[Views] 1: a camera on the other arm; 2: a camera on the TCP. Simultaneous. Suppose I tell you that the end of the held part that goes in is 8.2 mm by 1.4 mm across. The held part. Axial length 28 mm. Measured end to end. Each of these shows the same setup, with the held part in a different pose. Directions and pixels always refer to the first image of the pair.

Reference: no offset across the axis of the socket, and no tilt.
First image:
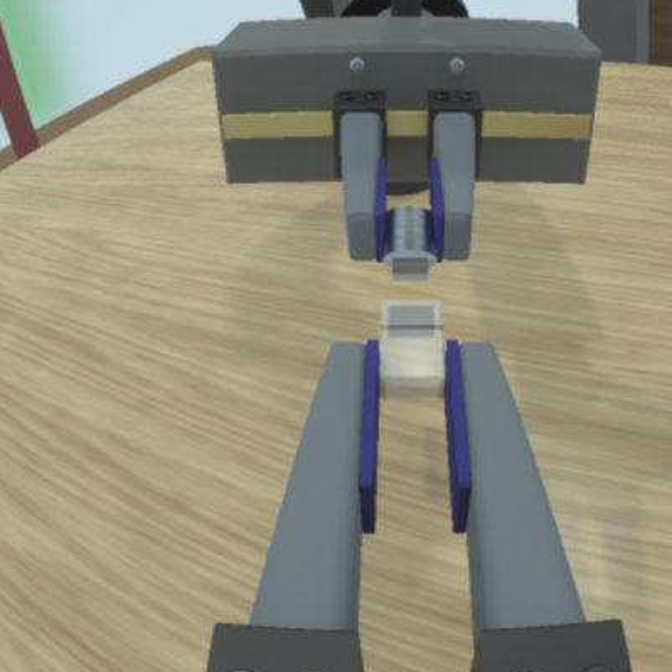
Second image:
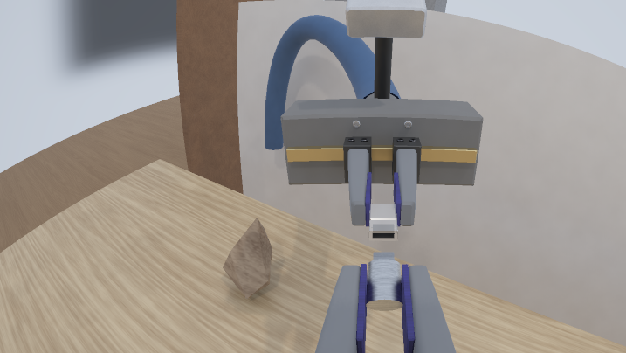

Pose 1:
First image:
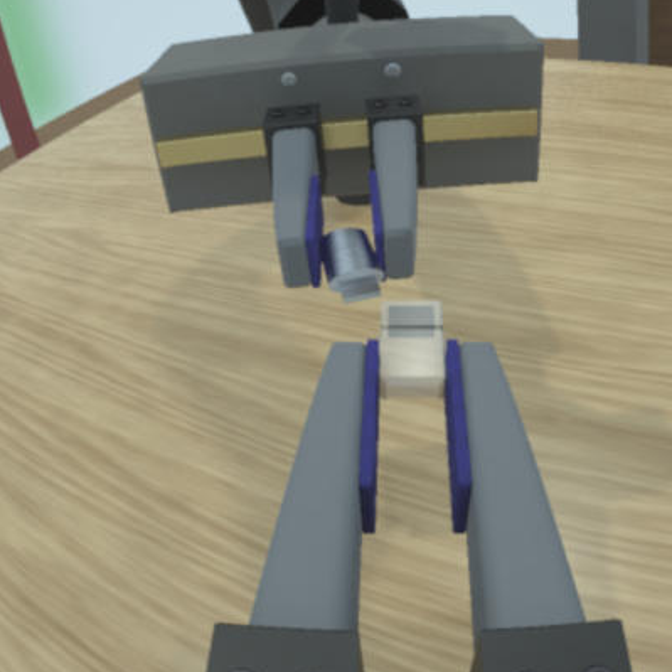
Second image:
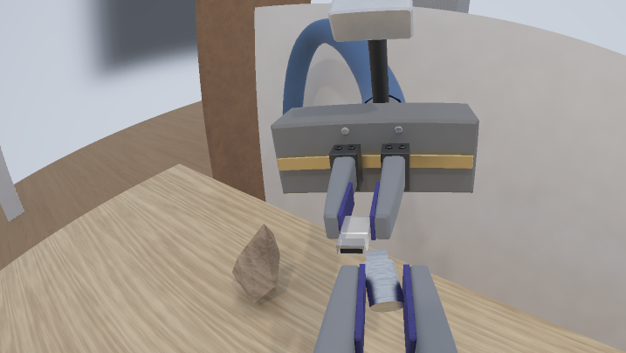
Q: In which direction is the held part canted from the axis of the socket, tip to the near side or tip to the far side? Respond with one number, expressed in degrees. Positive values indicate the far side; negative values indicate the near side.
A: -6
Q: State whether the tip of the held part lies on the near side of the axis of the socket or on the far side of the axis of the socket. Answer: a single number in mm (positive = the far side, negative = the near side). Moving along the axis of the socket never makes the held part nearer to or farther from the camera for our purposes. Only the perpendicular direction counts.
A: -1.4
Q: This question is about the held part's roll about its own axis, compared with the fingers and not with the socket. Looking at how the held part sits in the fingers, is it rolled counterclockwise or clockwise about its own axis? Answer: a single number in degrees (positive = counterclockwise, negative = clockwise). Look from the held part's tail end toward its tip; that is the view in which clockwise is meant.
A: -3
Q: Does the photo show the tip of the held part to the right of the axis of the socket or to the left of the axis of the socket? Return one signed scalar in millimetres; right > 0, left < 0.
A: -10.3
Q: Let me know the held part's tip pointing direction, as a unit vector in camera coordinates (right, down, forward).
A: [0.23, 0.48, -0.85]
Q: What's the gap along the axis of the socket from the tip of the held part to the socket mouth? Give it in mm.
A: 2.2 mm

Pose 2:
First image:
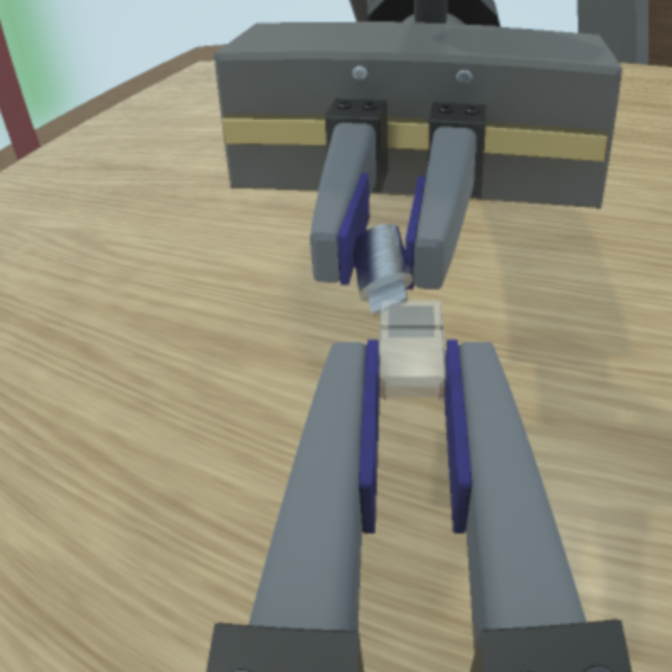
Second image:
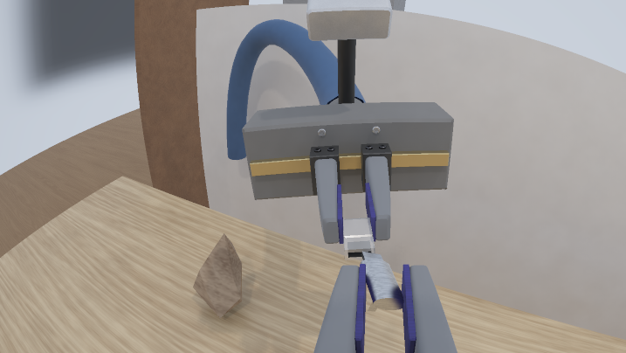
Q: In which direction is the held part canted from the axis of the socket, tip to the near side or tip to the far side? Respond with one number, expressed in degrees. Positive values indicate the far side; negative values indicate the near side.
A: 0
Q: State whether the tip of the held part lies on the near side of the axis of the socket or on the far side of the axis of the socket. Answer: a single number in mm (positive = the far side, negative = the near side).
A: -0.3
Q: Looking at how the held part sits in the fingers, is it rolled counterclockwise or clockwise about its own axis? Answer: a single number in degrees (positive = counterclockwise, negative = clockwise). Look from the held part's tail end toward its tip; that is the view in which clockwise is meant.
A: -22
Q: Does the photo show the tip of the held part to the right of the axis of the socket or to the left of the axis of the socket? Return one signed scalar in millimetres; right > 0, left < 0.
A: -4.4
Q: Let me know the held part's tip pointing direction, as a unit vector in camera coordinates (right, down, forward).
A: [0.14, 0.57, -0.81]
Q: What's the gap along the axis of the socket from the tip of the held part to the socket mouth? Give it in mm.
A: 0.7 mm

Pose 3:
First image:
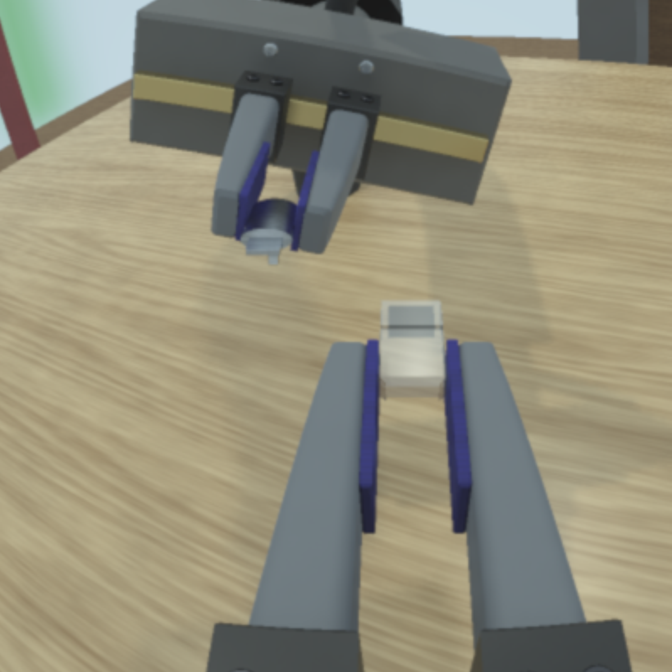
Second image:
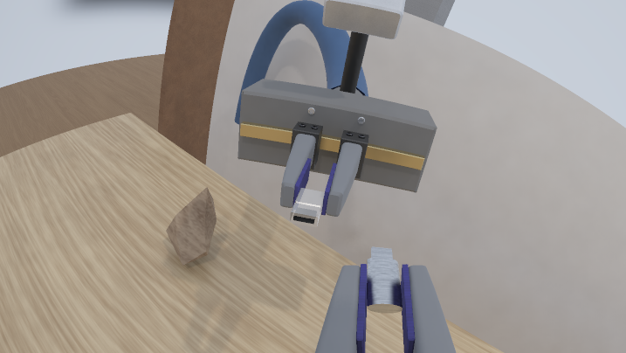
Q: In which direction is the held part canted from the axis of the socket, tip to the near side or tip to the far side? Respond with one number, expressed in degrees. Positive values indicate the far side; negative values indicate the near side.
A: -9
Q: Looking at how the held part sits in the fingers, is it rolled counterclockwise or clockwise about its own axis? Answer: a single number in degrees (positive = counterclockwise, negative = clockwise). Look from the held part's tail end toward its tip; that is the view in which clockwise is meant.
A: -10
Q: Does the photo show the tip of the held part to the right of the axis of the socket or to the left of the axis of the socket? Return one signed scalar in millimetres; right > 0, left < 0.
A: -33.9
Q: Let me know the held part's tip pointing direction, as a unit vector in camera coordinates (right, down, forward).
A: [0.08, 0.45, -0.89]
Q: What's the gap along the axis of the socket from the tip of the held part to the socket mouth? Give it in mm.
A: 16.0 mm
